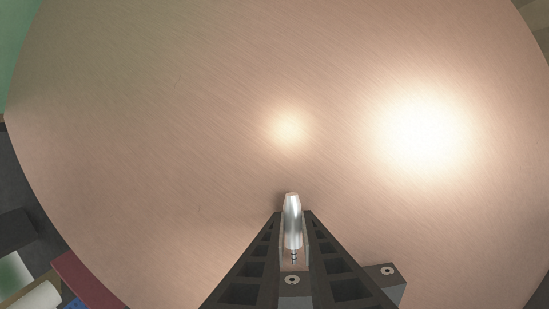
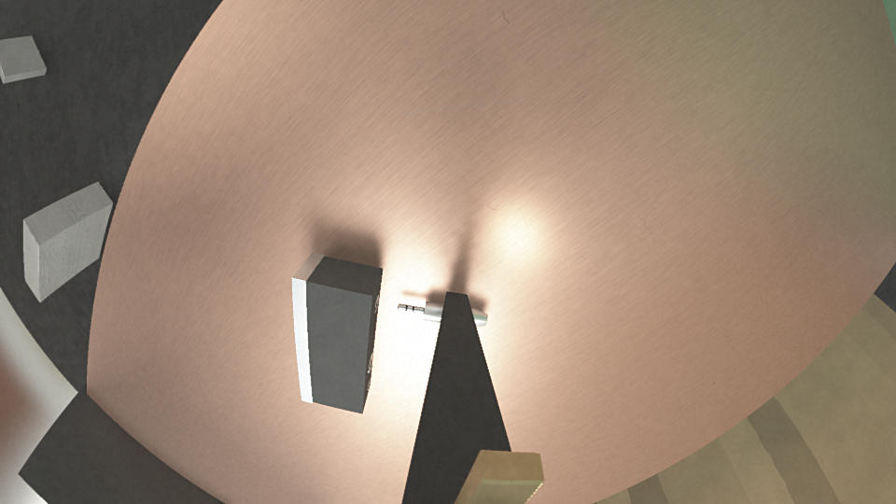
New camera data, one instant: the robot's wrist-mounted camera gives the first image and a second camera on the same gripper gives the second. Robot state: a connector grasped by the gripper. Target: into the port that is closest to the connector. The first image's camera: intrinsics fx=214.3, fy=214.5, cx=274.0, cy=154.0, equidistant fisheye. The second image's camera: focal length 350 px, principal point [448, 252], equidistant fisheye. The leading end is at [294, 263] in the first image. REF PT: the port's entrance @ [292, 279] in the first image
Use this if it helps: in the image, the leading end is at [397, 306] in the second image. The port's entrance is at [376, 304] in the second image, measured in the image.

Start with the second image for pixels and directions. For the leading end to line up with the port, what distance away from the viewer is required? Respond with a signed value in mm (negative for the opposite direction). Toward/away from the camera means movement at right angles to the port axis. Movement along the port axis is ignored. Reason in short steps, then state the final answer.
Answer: The second image: leading end at [397, 306], port at [376, 304]
The first image: leading end at [294, 263], port at [292, 279]
Let g be the gap along the axis, d the offset away from the second image's camera, and s the offset downward in the second image
s ≈ -1.0 mm
In the second image it looks 11.1 mm out along the axis: 0.99 g + 0.11 d = 11.1
In the first image it looks 1.2 mm across the axis (right is positive): 0.58 d + 0.81 s = 1.2
Solving: g = 10.8 mm, d = 3.5 mm
=> -3.5
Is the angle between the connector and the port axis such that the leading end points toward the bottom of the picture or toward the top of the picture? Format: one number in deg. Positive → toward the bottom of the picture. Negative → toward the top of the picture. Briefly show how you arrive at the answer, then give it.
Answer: Leading end at [397, 306]
30 mm back along its center line: [454, 315]
If it were straight, that would be at [454, 317]
The difference has a component of 1.6 px toward the top of the picture
At about 1.9 px/mm, that's 1.6 / 1.9 = 0.8 mm
Its back end leans asin(0.8 / 30) = 2° that way, so its leading end points toward the bottom of the picture
=> 2
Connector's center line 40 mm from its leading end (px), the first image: [292, 206]
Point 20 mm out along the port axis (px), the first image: [292, 254]
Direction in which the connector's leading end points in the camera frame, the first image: [0.06, 0.99, 0.11]
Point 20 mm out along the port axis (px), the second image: [414, 311]
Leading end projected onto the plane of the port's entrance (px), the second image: [377, 302]
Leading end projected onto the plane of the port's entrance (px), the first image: [293, 276]
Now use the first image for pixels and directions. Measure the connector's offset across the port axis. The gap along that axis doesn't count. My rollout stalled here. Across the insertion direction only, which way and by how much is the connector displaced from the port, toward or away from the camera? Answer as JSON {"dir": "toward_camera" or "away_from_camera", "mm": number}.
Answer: {"dir": "away_from_camera", "mm": 3.4}
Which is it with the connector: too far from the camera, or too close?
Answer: Too far from the camera, 3.4 mm.
